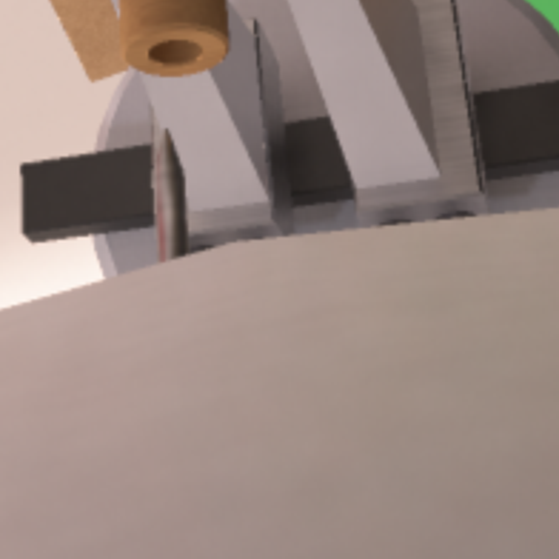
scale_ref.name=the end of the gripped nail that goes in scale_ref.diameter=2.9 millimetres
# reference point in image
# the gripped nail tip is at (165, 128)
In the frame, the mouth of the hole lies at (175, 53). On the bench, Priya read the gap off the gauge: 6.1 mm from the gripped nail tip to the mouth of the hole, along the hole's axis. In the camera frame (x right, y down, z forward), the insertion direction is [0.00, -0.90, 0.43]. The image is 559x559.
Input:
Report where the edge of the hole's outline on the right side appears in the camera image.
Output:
(202, 52)

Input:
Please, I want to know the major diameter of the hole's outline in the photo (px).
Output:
53

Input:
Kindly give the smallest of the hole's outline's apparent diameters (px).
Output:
25

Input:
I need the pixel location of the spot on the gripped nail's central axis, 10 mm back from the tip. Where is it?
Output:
(171, 231)

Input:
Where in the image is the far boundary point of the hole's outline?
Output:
(175, 66)

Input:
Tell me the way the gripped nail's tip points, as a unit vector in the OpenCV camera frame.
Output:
[-0.02, -0.92, 0.38]

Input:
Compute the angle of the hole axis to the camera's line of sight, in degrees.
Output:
62

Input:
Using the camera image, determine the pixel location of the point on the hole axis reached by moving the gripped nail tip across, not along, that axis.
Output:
(178, 113)

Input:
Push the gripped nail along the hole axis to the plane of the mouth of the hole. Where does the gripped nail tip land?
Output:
(162, 69)

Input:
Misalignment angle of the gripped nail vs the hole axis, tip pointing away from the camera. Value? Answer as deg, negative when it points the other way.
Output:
-3

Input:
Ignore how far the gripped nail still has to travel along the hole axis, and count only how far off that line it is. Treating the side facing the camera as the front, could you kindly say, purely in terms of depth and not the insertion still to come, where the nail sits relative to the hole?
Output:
Behind it

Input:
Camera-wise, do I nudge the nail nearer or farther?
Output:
nearer

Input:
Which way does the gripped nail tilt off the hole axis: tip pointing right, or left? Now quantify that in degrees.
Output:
0 deg
